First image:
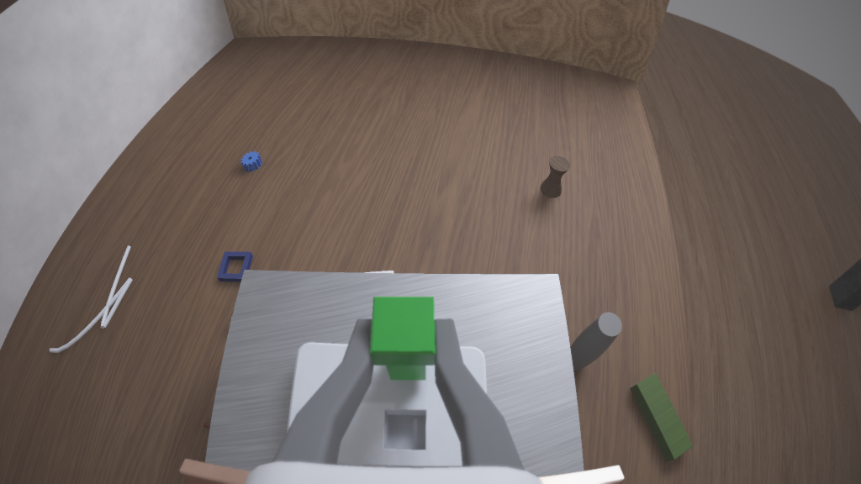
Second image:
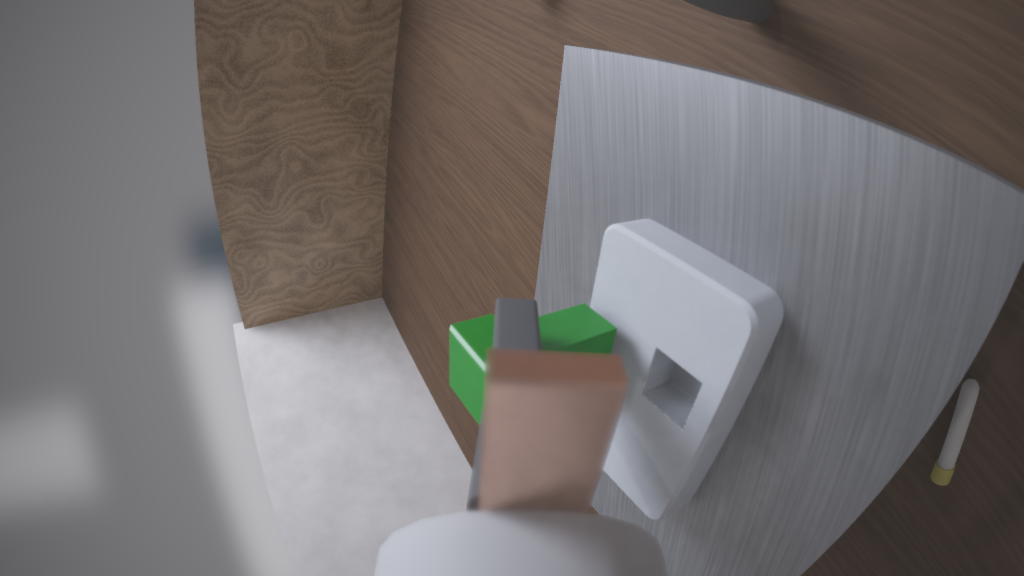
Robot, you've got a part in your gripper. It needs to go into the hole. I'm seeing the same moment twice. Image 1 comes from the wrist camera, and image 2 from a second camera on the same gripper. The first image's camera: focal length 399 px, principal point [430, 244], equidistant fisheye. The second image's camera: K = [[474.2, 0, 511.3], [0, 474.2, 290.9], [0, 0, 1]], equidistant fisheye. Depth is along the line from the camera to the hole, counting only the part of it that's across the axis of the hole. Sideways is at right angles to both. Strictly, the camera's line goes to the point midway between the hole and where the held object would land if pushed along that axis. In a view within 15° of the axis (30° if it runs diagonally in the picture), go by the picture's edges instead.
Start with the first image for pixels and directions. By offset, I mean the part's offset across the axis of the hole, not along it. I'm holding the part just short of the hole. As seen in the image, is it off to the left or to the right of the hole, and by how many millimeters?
To the right, 1.3 mm
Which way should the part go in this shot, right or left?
It should go left.
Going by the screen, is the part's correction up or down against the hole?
The correction is down on the screen.
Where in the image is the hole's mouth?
[404, 429]
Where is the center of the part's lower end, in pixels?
[408, 364]
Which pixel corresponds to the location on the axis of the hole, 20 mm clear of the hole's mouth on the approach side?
[402, 423]
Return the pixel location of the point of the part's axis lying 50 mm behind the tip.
[403, 328]
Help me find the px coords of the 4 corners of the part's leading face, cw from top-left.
[393, 350], [423, 350], [423, 378], [392, 378]
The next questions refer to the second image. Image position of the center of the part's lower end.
[598, 335]
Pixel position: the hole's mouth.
[669, 389]
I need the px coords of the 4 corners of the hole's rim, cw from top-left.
[656, 348], [701, 384], [682, 429], [641, 393]
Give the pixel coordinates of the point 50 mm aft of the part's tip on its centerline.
[480, 375]
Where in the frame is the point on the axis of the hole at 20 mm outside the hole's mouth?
[628, 410]
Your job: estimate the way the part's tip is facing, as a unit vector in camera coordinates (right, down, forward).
[0.85, -0.21, 0.49]
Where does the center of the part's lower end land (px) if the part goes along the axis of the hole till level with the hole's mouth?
[605, 332]
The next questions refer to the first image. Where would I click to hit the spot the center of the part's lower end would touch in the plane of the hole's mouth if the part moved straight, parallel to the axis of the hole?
[408, 366]
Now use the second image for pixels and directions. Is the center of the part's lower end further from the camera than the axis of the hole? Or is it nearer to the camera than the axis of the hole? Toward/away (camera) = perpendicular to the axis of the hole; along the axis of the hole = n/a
Further
